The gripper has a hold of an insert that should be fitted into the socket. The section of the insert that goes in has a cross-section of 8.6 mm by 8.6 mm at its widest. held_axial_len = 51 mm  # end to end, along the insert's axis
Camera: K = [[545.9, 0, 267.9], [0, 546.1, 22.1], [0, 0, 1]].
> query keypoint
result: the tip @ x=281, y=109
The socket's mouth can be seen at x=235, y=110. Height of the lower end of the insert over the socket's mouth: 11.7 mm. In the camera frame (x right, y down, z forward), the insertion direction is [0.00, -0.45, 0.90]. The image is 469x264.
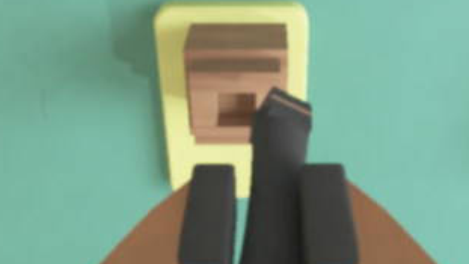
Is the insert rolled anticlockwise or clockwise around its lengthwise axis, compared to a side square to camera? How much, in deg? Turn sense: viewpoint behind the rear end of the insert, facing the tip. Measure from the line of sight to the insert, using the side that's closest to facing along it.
25.6° clockwise

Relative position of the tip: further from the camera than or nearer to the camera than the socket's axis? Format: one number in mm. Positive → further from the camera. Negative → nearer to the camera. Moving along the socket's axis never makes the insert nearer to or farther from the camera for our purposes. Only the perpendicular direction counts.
-8.9

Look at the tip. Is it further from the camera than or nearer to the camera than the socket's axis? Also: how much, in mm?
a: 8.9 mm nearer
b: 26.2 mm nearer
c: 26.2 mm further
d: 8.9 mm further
a

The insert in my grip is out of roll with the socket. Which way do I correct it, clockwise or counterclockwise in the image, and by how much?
Counterclockwise, by 28.1°.

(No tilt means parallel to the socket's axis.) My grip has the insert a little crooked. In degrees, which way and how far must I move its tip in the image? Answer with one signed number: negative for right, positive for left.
3.5°

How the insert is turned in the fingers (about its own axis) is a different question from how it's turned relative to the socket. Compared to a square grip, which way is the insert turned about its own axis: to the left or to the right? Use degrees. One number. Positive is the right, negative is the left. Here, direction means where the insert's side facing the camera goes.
28.1
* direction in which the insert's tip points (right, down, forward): [0.06, -0.45, 0.89]
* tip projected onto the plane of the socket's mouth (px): x=280, y=77
